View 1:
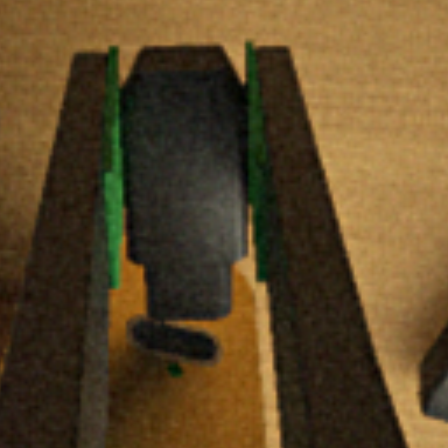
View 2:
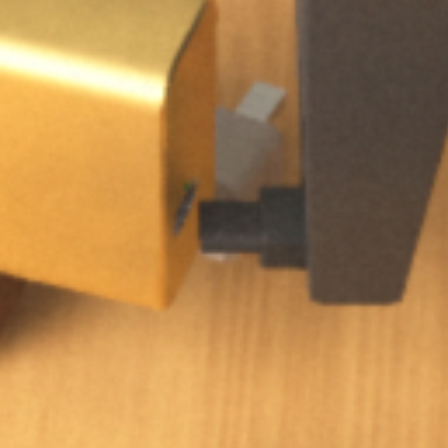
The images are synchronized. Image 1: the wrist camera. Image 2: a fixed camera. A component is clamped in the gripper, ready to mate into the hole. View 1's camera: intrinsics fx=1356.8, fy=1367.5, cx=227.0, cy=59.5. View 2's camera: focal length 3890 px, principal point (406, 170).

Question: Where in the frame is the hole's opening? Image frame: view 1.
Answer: (174, 340)
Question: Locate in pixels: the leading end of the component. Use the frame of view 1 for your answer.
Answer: (189, 309)
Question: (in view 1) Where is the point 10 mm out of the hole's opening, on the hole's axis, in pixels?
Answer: (200, 285)
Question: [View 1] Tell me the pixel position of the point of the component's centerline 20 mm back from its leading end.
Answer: (185, 183)
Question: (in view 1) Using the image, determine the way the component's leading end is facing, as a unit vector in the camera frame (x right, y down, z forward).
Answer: [0.01, 0.85, 0.53]
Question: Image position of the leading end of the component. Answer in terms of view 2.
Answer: (199, 226)
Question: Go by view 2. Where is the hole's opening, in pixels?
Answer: (185, 206)
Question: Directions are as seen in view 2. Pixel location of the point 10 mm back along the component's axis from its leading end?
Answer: (256, 227)
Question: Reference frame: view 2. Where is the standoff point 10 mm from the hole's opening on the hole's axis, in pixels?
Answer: (239, 219)
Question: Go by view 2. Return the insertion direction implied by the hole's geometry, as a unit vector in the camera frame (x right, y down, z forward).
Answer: [-0.96, -0.22, 0.17]
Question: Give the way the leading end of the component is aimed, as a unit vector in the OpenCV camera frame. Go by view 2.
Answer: [-0.99, -0.02, -0.11]
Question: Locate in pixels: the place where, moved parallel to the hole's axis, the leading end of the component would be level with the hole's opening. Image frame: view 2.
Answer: (183, 222)
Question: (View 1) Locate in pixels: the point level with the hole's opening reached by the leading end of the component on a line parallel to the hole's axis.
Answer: (181, 325)
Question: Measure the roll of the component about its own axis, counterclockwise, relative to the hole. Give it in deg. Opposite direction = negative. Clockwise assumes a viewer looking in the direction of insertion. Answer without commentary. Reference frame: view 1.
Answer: 0
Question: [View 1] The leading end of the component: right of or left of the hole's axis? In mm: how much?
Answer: 0 mm
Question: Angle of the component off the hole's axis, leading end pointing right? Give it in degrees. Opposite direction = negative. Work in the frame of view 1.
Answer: 20
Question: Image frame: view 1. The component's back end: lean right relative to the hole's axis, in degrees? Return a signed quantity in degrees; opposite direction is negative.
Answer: -20
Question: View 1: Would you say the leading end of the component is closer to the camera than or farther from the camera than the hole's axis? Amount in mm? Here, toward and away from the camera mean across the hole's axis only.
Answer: 3 mm farther
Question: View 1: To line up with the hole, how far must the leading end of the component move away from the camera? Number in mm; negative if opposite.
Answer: -3
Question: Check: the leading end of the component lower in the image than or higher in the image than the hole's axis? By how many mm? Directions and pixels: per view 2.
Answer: 3 mm lower
